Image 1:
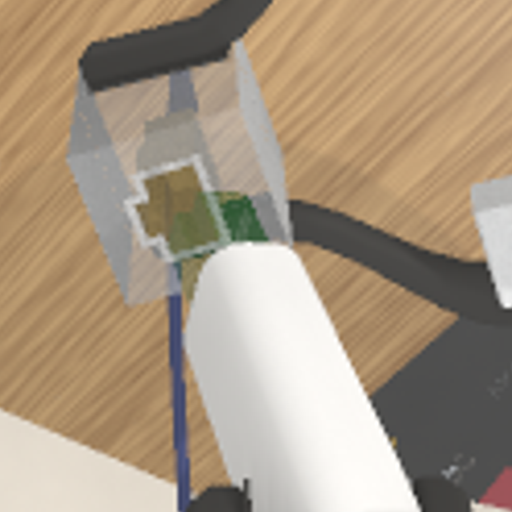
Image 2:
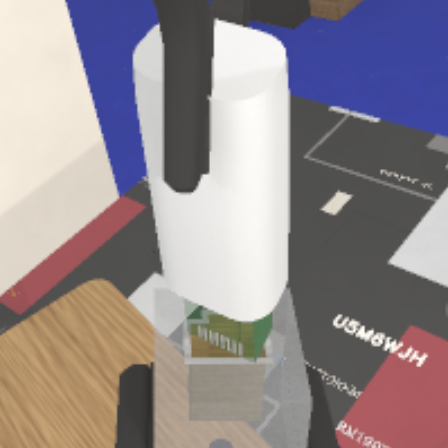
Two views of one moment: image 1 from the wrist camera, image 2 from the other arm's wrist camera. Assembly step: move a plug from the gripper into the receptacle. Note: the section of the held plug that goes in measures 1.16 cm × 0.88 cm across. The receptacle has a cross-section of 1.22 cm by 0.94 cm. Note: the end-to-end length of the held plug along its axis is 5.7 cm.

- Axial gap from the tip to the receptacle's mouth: 6 mm
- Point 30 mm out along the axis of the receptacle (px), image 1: (181, 358)
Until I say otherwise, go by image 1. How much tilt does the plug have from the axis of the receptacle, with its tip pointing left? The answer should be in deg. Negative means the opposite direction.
+13
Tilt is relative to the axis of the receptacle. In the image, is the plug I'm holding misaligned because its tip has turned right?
No
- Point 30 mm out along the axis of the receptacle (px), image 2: (235, 194)
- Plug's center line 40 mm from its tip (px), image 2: (216, 157)
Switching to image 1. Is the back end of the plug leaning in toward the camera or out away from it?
away
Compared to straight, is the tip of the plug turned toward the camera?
Yes
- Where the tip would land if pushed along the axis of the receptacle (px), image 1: (210, 201)
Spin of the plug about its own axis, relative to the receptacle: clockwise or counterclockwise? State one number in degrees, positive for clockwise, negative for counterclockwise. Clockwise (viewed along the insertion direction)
+31
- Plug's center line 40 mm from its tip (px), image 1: (303, 452)
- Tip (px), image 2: (230, 331)
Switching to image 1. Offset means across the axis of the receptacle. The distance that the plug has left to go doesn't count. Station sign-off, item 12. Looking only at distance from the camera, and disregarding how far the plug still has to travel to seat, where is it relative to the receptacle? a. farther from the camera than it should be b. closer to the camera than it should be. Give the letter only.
b
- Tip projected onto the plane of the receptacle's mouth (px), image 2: (228, 360)
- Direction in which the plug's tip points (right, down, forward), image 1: [-0.27, -0.36, 0.89]
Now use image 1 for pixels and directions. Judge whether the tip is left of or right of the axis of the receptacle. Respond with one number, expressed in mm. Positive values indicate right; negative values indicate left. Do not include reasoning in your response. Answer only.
+4
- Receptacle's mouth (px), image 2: (227, 340)
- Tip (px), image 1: (211, 229)
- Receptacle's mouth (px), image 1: (182, 209)
